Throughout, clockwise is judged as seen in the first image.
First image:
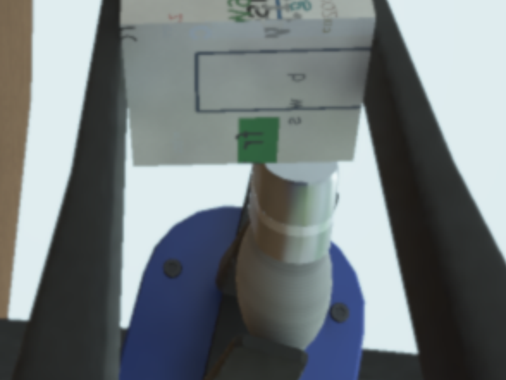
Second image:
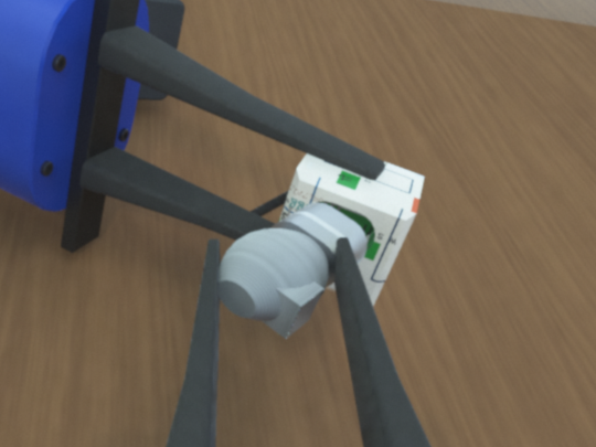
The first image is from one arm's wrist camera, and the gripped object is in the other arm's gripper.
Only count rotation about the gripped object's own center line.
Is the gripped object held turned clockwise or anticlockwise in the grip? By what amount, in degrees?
Anticlockwise, 21 degrees
